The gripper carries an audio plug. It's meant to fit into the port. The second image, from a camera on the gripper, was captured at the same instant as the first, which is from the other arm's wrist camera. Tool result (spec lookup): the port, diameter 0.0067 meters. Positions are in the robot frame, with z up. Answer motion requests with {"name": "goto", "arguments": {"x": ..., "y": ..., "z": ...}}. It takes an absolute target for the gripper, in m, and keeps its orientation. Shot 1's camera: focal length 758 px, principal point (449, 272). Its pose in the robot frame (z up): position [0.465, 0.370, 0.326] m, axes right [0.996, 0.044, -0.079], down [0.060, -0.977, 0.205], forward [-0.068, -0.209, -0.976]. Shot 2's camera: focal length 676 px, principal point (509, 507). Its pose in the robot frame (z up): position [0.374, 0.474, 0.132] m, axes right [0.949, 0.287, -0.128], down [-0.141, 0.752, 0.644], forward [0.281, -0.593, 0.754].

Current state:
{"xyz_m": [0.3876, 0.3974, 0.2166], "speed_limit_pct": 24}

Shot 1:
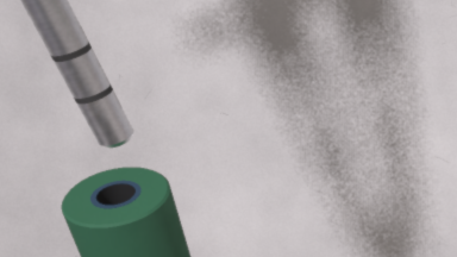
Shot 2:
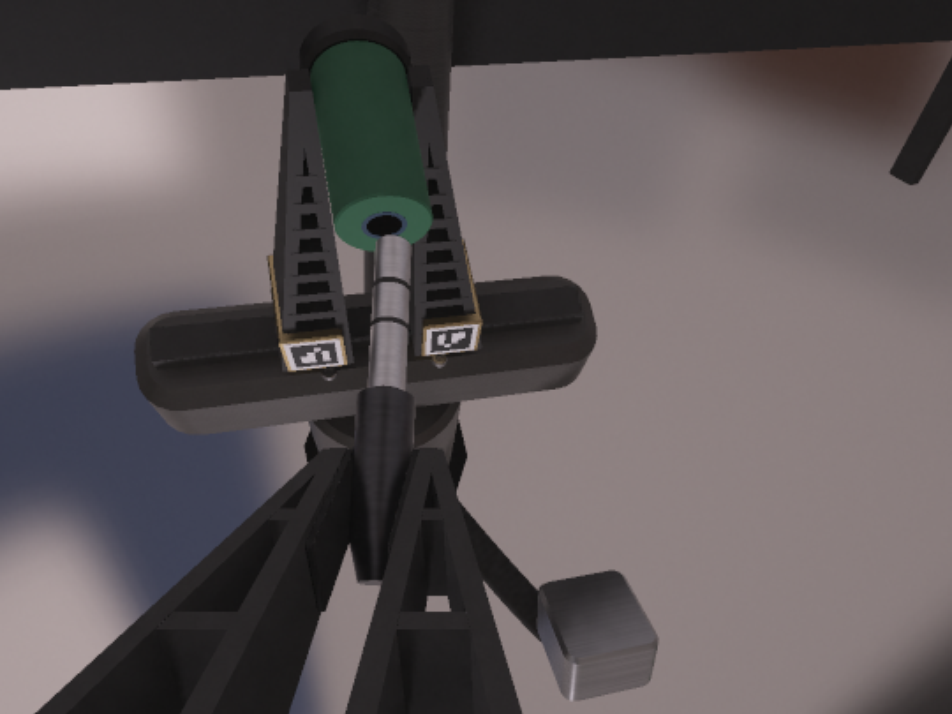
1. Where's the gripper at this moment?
[0.3876, 0.3974, 0.2166]
